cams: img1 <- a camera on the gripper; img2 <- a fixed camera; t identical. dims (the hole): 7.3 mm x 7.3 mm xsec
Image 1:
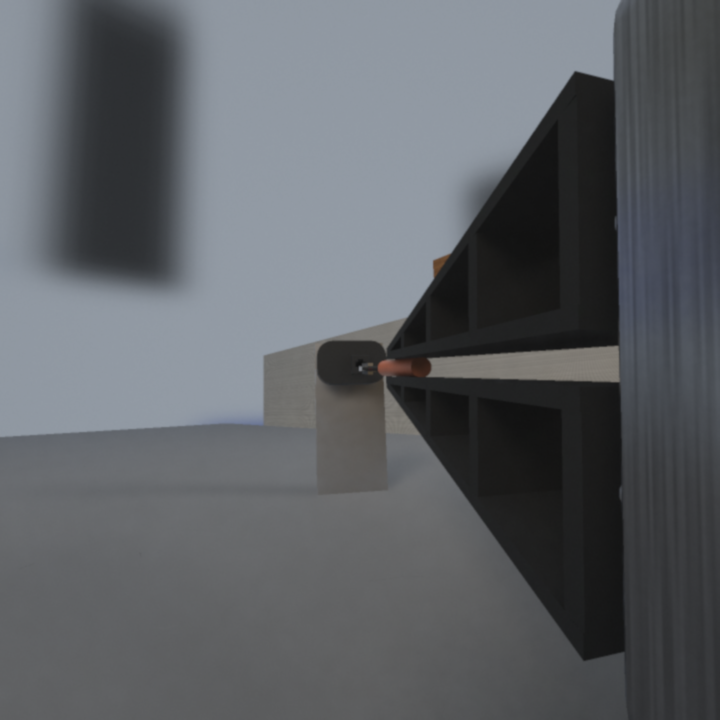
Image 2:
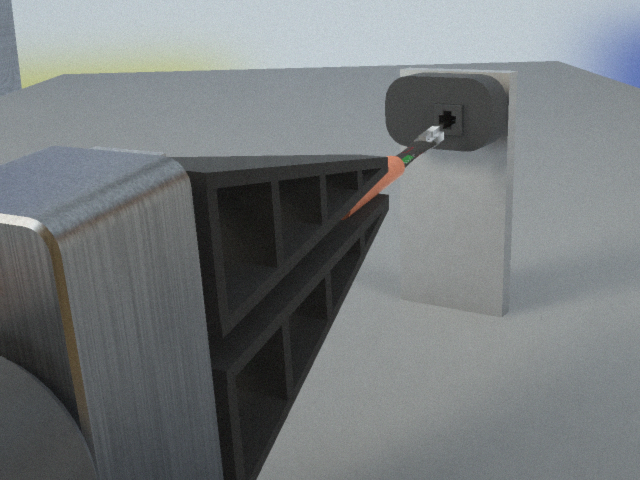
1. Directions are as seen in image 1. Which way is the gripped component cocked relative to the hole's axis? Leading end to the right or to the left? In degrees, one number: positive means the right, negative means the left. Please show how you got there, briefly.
Leading end at [364, 368]
50 mm back along its center line: [388, 368]
If it were straight, that would be at [379, 359]
The difference has a component of 9.8 px to the right
At about 1.92 px/mm, that's 9.8 / 1.92 = 5.1 mm
Its rear end leans asin(5.1 / 50) = 6° that way, so its leading end points to the left
Final answer: -6
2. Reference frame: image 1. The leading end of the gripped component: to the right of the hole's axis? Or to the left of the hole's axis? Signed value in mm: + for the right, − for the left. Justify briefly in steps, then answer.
Leading end at [364, 368], hole at [360, 364]
Gap along the axis ≈ 11.0 mm
Pushed straight in, it lands at [361, 370]
Its miss has a component of 0.8 px to the right
Scale that way ≈ 1.47 px/mm
Offset = 0.8 / 1.47 = 0.5 mm
Final answer: 0.5
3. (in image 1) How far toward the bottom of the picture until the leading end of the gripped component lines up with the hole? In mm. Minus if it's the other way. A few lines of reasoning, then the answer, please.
Leading end at [364, 368], hole at [360, 364]
Gap along the axis ≈ 11.0 mm
Pushed straight in, it lands at [361, 370]
Its miss has a component of 6.0 px toward the bottom of the picture
Scale that way ≈ 1.47 px/mm
Offset = 6.0 / 1.47 = 4.1 mm
Final answer: -4.1
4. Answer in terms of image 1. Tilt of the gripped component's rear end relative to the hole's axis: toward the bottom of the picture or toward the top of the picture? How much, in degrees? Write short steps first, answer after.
Leading end at [364, 368]
50 mm back along its center line: [388, 368]
If it were straight, that would be at [379, 359]
The difference has a component of 8.5 px toward the bottom of the picture
At about 1.95 px/mm, that's 8.5 / 1.95 = 4.4 mm
Its rear end leans asin(4.4 / 50) = 5° that way, so its leading end points toward the top of the picture
Final answer: Down, 5°
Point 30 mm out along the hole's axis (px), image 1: [368, 359]
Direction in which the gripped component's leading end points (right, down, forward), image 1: [-0.24, 0.03, 0.97]
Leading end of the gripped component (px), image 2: [436, 134]
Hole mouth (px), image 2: [447, 120]
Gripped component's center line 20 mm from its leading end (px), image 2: [418, 147]
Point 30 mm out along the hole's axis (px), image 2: [413, 131]
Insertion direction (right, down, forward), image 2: [0.53, -0.25, 0.81]
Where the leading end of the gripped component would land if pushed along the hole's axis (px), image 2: [447, 130]
